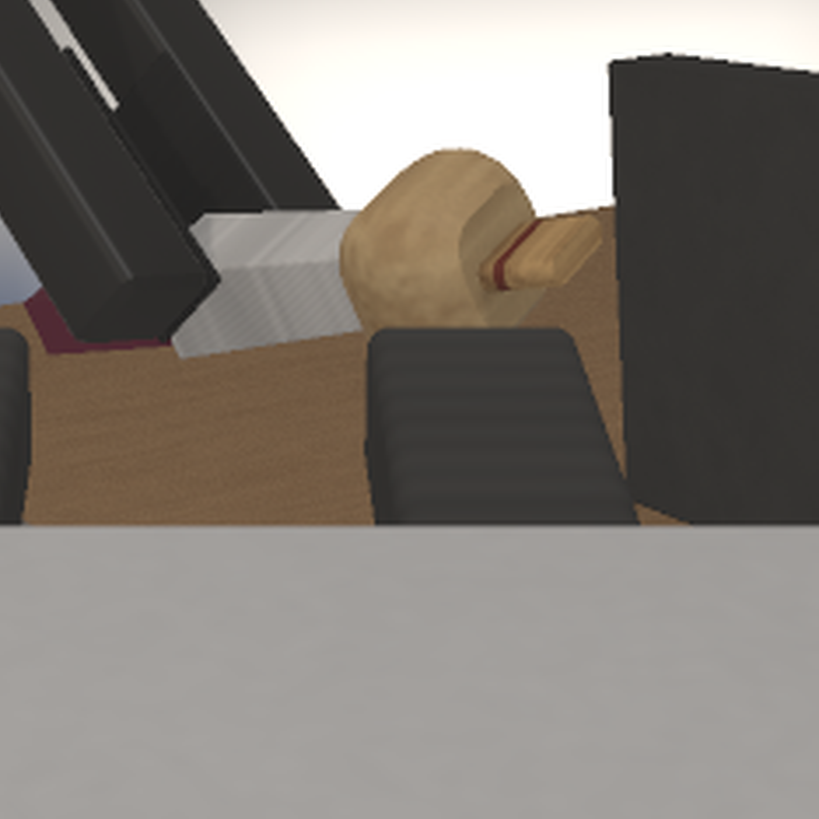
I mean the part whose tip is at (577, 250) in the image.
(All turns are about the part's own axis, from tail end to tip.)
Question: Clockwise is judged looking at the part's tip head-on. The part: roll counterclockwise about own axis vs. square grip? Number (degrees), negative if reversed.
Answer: +28.7
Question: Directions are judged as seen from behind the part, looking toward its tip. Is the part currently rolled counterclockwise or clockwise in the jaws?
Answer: clockwise
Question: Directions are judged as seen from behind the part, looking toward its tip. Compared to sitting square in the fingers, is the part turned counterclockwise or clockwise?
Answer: clockwise
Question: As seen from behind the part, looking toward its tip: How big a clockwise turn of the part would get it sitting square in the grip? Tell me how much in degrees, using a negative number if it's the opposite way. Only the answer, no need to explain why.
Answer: -28.7
